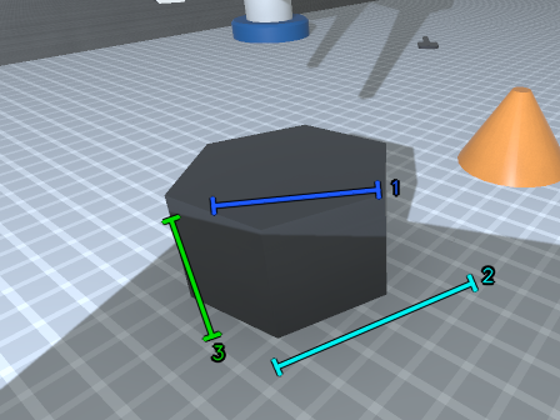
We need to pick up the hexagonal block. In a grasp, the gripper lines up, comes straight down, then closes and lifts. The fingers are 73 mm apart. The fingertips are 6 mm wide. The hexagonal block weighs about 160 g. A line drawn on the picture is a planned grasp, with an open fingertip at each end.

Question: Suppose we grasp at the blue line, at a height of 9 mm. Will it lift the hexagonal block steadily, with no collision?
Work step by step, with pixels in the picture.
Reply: Open fingertips: (213, 205) and (378, 189)
Way in: clear.
The fingers overlap it by 33 mm from their tips.
They only catch its edge, so the first finger pushes it aside.
Answer: No.
